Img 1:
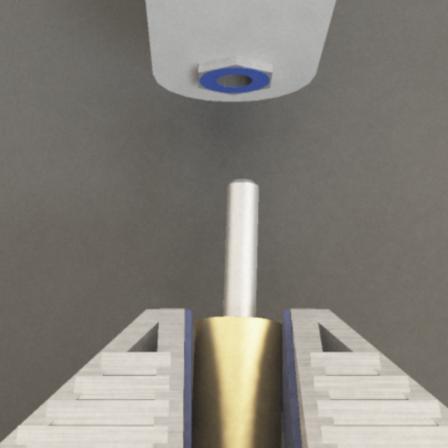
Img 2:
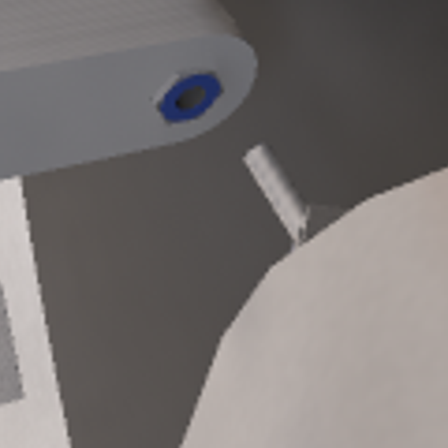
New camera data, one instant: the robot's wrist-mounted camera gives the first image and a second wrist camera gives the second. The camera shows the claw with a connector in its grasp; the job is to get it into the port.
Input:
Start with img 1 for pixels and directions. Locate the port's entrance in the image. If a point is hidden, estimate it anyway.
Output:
(234, 80)

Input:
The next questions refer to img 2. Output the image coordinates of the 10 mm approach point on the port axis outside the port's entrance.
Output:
(222, 148)

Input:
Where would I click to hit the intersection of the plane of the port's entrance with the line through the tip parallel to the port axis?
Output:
(214, 88)

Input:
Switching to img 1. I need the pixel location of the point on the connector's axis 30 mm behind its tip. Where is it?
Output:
(236, 427)

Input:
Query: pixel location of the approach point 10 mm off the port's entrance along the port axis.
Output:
(235, 154)

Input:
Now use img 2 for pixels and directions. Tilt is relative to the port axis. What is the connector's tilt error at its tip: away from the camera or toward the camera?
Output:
The tip is off by 2° toward the camera.

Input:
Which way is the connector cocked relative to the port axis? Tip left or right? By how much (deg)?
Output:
right, 1°

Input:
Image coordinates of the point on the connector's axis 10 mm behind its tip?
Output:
(291, 207)

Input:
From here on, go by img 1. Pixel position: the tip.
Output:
(243, 182)

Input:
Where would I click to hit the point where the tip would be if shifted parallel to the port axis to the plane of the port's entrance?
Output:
(241, 90)

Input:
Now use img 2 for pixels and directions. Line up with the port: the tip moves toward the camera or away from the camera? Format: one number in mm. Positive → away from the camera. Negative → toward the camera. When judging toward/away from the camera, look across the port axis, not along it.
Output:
-1

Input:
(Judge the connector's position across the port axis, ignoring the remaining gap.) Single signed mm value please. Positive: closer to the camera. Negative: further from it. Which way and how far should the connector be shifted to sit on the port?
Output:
1

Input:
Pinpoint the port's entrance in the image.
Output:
(190, 98)

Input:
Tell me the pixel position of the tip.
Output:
(256, 150)

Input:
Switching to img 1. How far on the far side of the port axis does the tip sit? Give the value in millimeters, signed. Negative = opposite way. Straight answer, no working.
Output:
4
